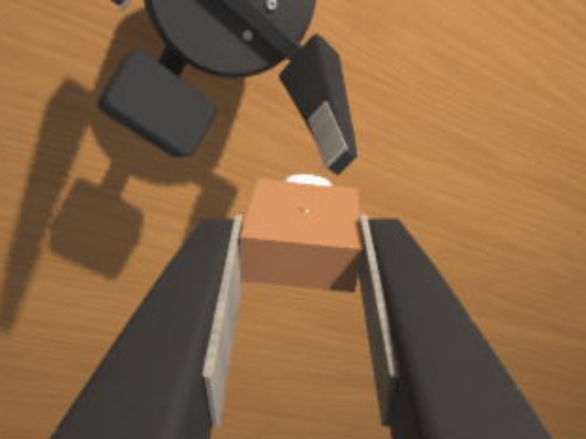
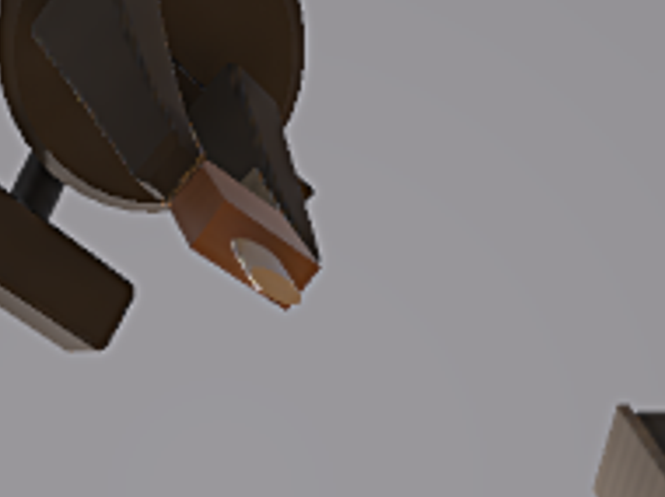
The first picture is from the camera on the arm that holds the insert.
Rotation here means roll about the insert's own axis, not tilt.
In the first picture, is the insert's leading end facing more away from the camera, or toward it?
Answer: away
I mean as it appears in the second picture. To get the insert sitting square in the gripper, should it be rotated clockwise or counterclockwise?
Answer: clockwise
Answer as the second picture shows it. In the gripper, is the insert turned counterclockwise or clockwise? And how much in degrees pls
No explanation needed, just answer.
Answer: 4.7° counterclockwise
